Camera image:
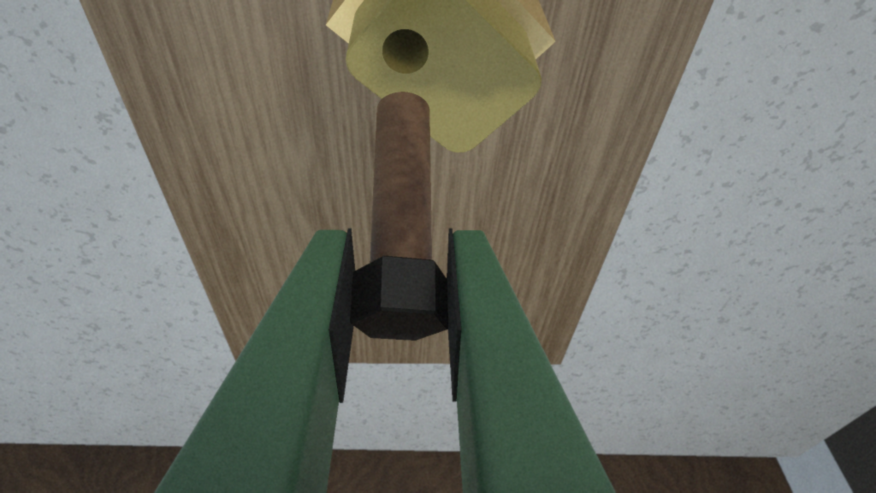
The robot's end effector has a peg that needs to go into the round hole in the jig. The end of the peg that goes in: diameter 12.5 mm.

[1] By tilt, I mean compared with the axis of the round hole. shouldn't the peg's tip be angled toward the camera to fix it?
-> no
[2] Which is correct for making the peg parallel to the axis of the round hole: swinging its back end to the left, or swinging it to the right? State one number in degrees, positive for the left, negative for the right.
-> 1
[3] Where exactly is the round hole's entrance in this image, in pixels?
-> [405, 52]
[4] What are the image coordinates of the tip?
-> [403, 106]
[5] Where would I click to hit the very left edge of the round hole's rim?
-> [382, 50]
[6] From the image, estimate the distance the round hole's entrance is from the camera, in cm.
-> 15.2 cm
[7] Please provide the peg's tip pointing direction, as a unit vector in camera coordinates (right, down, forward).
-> [-0.01, -0.89, 0.46]
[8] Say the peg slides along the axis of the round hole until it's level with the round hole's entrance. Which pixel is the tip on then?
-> [405, 52]
